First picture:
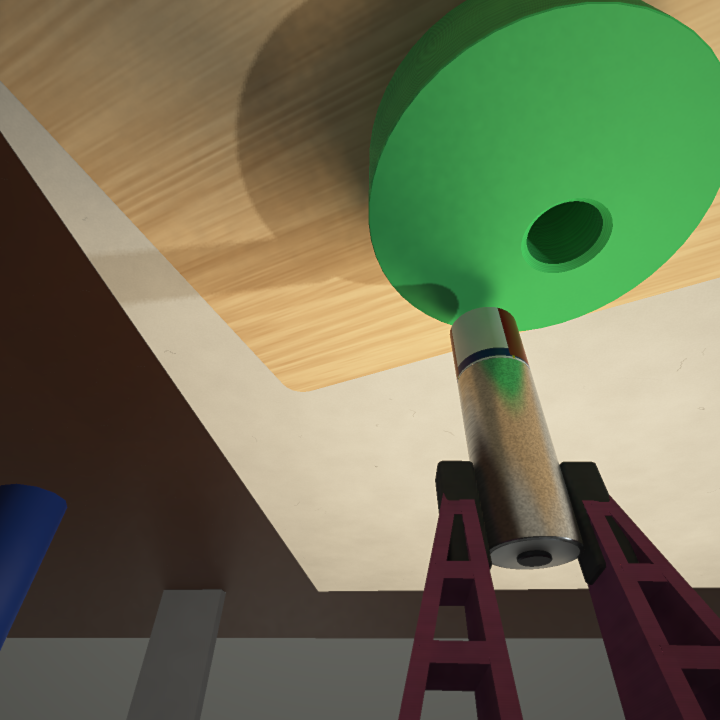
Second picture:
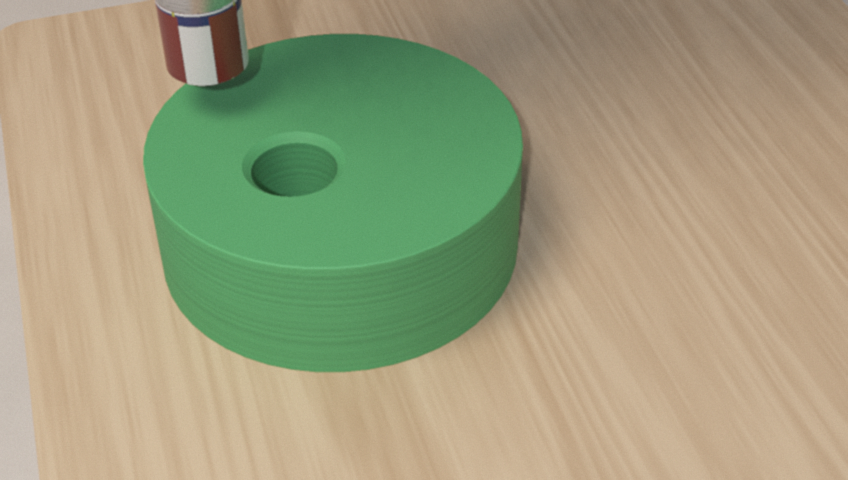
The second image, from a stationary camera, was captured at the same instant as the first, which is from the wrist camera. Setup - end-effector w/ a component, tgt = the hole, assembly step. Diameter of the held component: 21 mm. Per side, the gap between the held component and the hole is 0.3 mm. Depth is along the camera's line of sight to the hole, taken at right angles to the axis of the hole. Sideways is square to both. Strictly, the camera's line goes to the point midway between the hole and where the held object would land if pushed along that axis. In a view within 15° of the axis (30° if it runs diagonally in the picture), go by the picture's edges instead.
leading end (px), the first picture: x=482, y=330
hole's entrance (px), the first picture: x=565, y=238
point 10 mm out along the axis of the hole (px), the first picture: x=575, y=258
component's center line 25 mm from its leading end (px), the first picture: x=496, y=391
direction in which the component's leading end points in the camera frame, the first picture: [0.02, -0.75, 0.67]
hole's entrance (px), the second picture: x=293, y=163
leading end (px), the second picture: x=207, y=62
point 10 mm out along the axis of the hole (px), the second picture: x=290, y=131
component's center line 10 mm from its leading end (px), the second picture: x=202, y=29
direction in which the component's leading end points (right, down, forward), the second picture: [0.01, 0.74, 0.67]
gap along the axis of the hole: 13.0 mm
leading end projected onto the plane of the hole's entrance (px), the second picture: x=213, y=103
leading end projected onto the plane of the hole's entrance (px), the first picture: x=476, y=303

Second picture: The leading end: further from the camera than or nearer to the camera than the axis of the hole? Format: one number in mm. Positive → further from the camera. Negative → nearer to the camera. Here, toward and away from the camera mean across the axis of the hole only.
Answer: +28.4

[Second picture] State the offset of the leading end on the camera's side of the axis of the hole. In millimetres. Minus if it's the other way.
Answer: -28.4

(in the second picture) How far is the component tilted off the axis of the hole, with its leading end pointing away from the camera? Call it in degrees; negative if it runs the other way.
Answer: 0
